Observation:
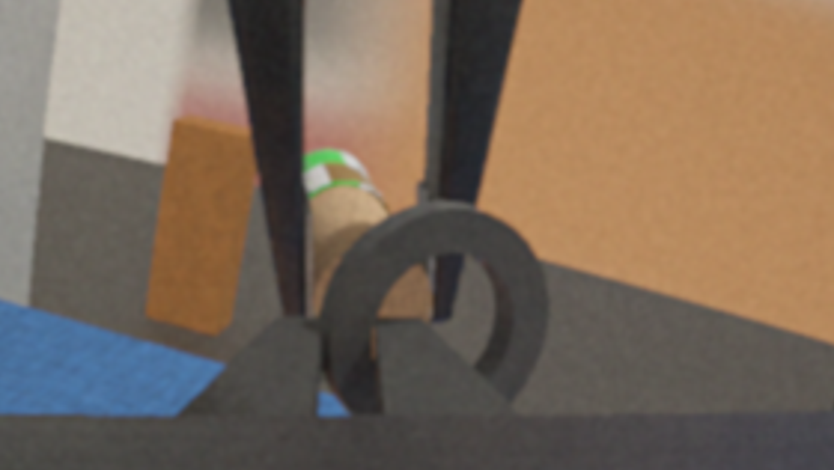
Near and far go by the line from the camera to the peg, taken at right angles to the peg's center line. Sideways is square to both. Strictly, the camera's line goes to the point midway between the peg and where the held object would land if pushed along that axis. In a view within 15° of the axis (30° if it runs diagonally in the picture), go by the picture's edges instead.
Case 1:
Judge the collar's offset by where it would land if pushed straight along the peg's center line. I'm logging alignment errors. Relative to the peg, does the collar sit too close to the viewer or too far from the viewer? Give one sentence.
It sits too close to the viewer.
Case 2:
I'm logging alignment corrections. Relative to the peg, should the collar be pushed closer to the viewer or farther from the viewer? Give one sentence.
It should be pushed farther from the viewer.
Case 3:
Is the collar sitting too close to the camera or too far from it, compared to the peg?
Too close
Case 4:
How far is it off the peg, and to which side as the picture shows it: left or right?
7 mm to the right
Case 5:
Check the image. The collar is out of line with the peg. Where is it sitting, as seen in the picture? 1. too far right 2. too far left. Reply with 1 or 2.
1
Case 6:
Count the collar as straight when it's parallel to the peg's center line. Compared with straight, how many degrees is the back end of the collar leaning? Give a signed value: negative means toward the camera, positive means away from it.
+8°
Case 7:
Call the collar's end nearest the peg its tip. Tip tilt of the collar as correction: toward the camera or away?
As correction, the tip should be tilted 8° away from the camera.
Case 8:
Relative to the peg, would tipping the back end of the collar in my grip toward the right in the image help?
No
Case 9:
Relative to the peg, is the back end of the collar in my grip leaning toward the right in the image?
Yes
